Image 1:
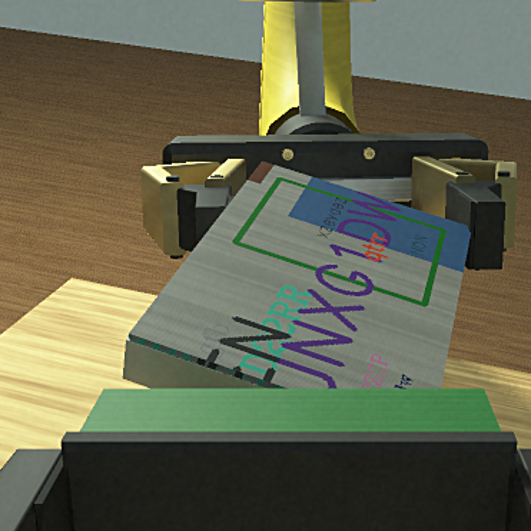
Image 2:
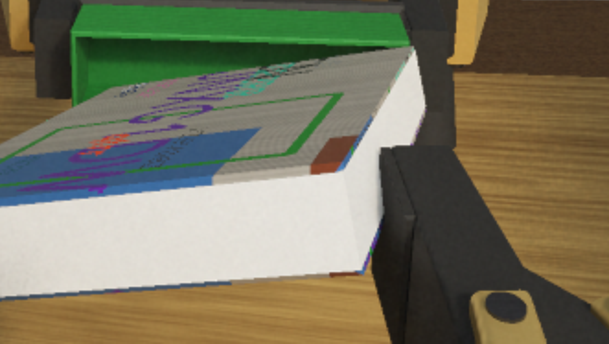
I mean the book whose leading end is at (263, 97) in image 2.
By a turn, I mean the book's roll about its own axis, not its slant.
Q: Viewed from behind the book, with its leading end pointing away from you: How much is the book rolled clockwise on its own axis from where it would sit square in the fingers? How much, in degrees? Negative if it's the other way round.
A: -11

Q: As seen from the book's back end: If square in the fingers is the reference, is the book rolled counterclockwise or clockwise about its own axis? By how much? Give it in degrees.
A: 11° counterclockwise
